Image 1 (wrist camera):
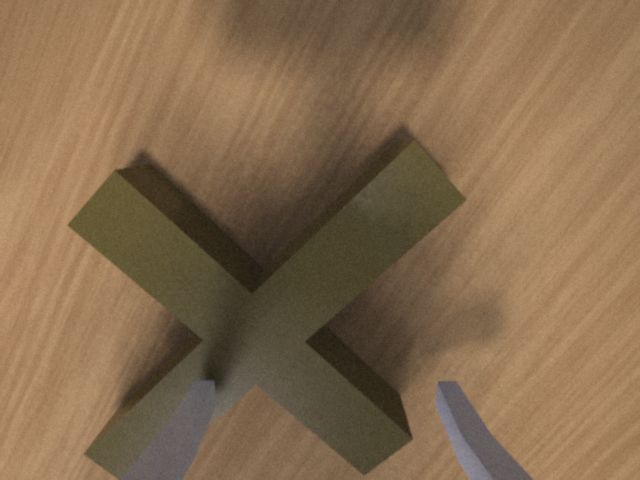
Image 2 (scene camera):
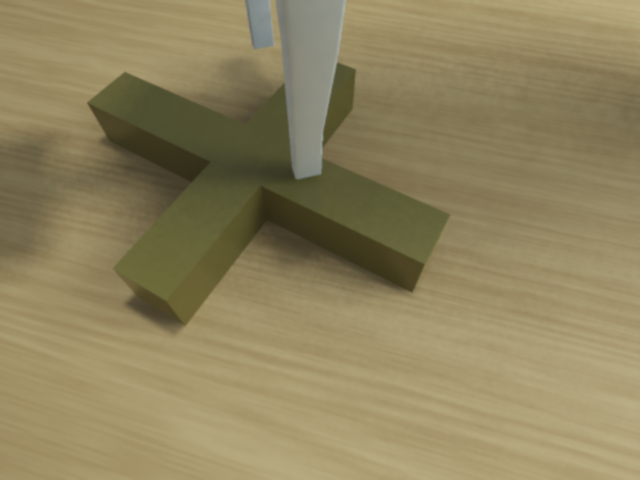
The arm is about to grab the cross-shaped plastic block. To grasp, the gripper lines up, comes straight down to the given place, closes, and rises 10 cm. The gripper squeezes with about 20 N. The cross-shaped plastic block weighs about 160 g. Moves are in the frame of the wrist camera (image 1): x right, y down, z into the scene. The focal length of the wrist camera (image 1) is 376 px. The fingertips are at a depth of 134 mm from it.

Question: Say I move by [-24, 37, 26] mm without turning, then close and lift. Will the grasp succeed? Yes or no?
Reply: No

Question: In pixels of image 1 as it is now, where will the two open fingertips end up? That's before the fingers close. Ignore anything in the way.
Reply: [175, 456] and [360, 457]

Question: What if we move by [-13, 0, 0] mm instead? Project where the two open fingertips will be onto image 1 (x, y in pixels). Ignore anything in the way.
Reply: [180, 393] and [400, 393]

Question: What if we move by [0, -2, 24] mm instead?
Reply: [230, 365] and [419, 365]

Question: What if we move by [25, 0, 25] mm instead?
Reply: [290, 368] and [477, 369]

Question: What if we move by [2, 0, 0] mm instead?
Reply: [220, 393] and [441, 393]
